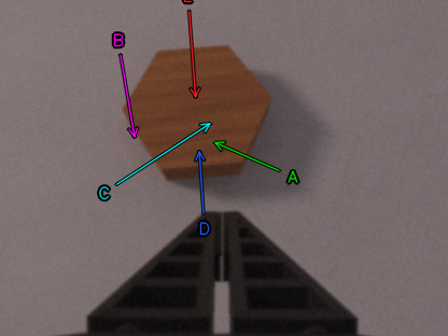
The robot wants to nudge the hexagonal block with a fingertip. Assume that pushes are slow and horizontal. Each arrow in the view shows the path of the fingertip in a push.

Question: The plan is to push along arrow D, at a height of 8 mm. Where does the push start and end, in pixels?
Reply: From (203, 213) to (199, 151)

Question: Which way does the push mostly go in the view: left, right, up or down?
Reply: up

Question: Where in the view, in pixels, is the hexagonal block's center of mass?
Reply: (198, 111)

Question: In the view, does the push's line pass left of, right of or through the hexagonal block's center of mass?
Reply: Through it

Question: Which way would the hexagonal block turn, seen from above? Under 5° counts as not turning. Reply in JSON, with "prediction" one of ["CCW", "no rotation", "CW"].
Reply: {"prediction": "no rotation"}
